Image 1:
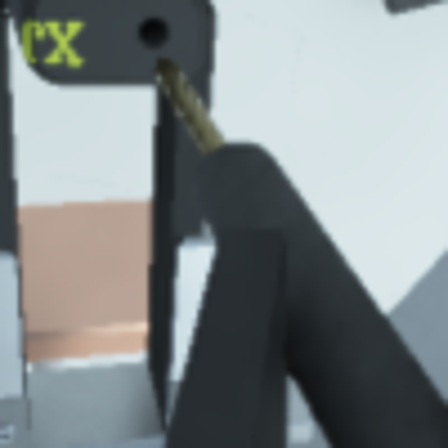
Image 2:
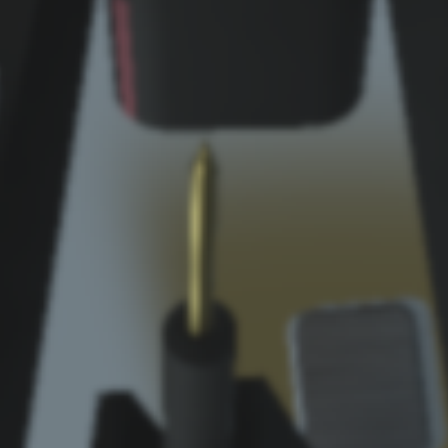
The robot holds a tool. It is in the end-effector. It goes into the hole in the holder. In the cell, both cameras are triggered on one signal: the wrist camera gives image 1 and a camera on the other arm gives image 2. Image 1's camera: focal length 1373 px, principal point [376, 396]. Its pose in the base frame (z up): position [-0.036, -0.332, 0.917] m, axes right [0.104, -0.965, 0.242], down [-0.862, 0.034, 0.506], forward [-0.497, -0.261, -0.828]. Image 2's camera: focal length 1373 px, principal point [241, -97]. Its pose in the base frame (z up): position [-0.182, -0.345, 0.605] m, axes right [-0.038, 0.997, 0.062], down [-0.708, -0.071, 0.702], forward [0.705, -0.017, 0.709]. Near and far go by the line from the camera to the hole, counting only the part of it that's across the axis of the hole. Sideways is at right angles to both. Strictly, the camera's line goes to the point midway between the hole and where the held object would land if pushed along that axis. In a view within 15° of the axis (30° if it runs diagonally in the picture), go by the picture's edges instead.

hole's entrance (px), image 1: [153, 32]
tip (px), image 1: [159, 58]
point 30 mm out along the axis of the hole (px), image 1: [196, 102]
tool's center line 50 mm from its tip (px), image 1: [257, 215]
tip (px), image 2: [205, 140]
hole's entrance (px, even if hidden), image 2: [191, 74]
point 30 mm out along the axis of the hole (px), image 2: [195, 227]
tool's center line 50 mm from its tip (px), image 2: [199, 361]
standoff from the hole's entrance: 11.9 mm
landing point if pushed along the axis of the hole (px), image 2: [204, 75]
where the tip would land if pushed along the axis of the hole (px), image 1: [144, 32]
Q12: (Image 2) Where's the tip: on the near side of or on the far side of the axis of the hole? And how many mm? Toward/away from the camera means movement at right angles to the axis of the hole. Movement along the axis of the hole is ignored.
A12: near side, 0.1 mm
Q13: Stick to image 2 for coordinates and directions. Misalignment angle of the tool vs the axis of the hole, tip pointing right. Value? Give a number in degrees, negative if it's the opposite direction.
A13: 2
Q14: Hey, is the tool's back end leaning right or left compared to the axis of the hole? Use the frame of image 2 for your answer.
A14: left
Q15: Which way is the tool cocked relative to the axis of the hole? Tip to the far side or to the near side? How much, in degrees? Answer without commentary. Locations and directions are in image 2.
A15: far side, 1 degree
